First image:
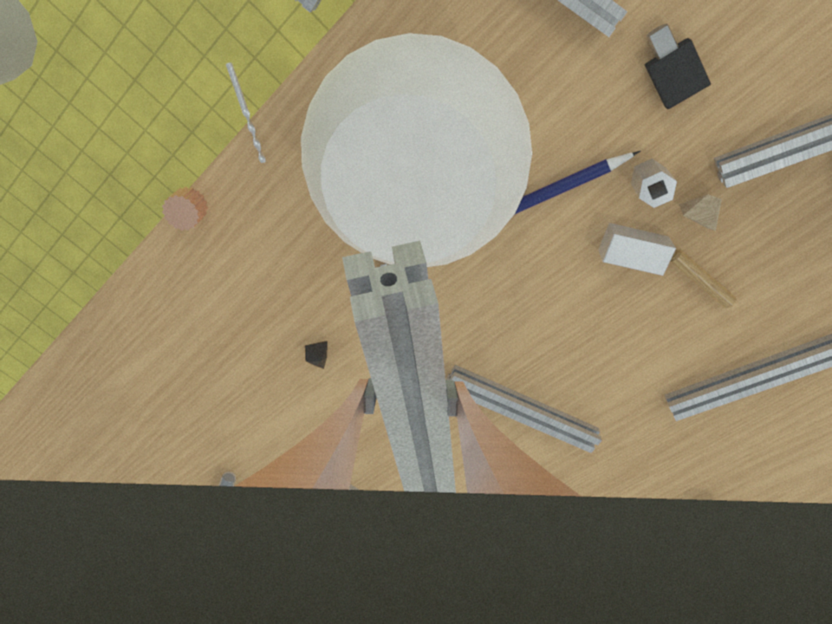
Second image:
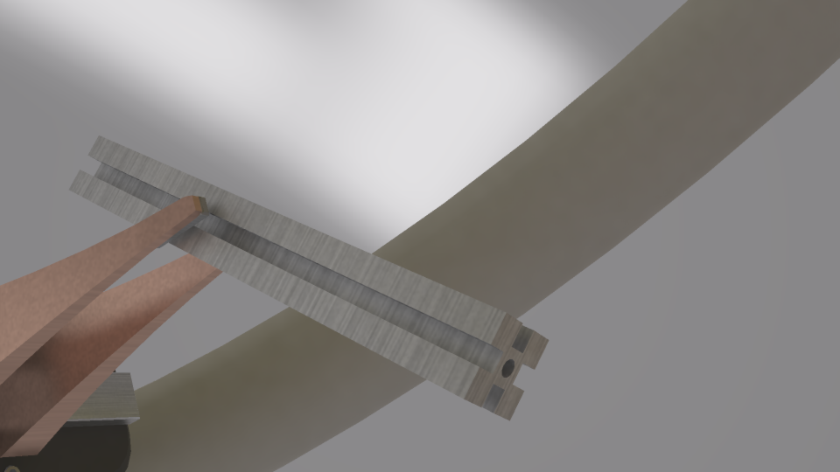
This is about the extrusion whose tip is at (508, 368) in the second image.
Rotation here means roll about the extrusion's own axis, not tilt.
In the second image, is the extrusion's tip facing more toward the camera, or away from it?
Toward
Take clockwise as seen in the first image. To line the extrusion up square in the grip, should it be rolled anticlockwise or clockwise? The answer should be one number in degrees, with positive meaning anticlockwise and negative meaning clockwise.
-13
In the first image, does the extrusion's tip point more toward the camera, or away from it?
Away
